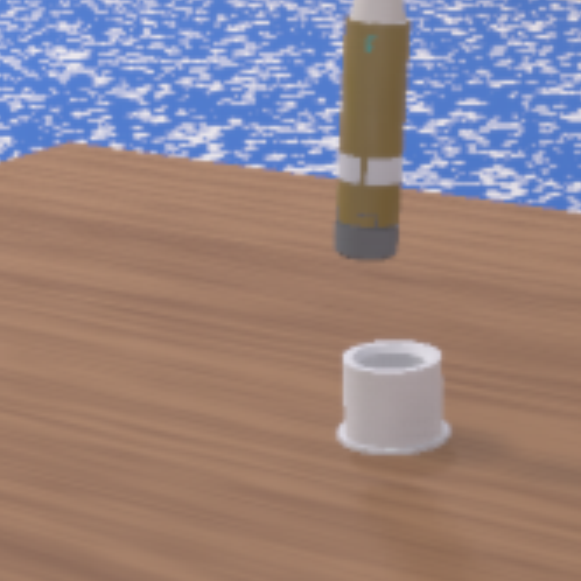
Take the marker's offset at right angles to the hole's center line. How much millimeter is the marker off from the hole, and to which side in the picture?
6.3 mm to the left

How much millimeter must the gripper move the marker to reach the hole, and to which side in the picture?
6.3 mm to the right

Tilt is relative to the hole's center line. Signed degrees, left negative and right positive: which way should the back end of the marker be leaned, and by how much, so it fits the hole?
-4.6°

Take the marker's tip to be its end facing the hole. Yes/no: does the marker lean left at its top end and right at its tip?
no
